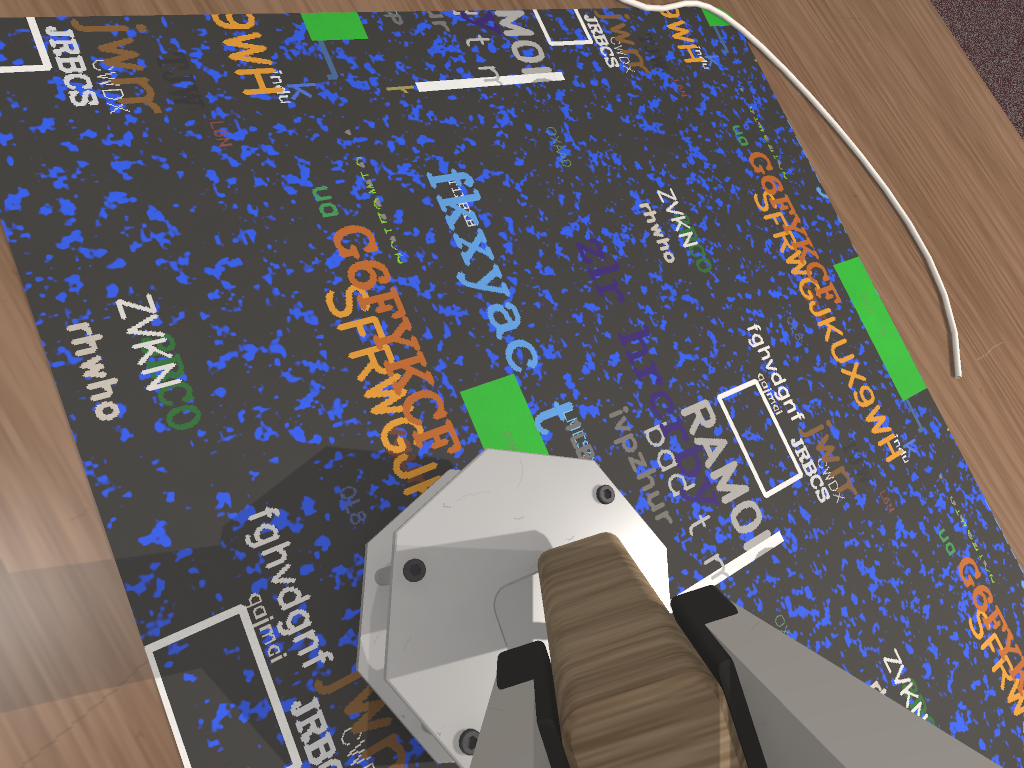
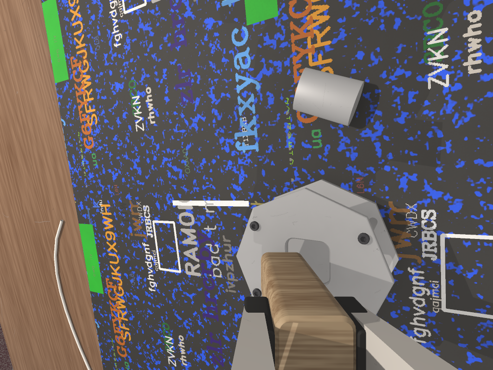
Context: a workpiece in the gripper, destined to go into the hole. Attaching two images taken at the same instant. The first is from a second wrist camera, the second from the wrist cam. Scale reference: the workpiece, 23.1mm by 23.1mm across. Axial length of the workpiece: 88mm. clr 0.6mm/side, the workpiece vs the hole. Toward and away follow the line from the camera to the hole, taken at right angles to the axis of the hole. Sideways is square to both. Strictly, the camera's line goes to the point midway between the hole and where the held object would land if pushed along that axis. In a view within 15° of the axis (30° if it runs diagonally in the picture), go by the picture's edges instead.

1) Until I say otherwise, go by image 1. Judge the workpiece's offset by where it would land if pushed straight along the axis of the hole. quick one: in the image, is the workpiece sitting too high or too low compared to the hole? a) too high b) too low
a
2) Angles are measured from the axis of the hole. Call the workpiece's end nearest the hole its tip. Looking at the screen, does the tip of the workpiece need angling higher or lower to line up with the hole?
Lower
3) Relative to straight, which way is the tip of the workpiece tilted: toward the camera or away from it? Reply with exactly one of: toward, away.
away
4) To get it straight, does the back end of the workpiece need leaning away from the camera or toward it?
Away from the camera
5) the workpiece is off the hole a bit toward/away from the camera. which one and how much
away, 10 mm
